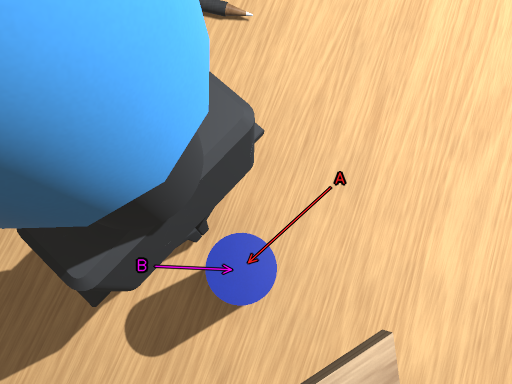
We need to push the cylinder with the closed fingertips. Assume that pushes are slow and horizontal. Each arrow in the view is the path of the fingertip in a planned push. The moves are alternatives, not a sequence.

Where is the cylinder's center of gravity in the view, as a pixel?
(243, 272)

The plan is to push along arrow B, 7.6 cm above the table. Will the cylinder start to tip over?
Yes

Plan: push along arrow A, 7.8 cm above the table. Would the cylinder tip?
Yes.
